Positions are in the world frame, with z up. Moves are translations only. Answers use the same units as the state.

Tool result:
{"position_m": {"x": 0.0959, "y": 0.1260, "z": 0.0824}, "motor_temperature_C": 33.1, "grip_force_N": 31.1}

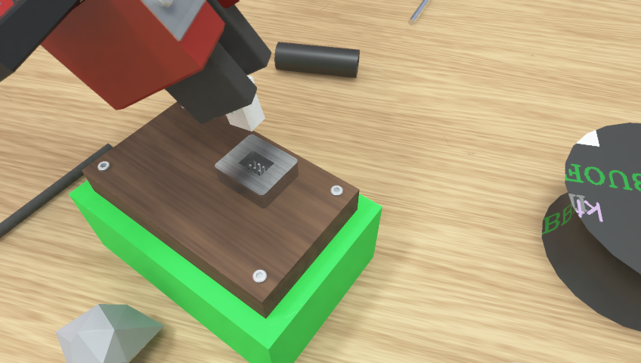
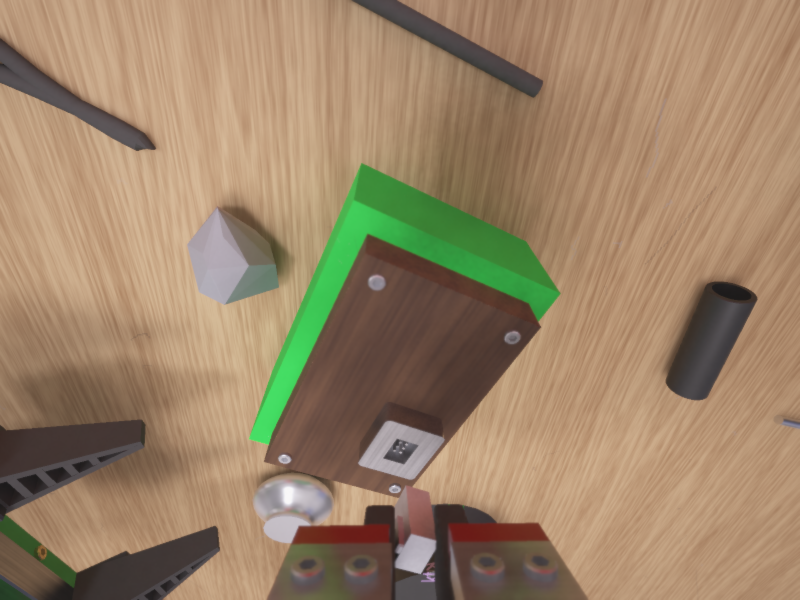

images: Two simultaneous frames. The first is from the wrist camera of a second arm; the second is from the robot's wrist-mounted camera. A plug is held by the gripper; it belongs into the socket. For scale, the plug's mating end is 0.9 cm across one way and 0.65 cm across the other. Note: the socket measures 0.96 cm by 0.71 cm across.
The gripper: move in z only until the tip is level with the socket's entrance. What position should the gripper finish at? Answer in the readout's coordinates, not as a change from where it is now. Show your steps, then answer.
Now at {"x": 0.0959, "y": 0.1260, "z": 0.0824}
Move by {"x": 0.0000, "y": 0.0000, "z": -0.0162}
x: 0.0959 + 0.0000 = 0.0959
y: 0.1260 + 0.0000 = 0.1260
z: 0.0824 - 0.0162 = 0.0662
=> {"x": 0.0959, "y": 0.1260, "z": 0.0662}
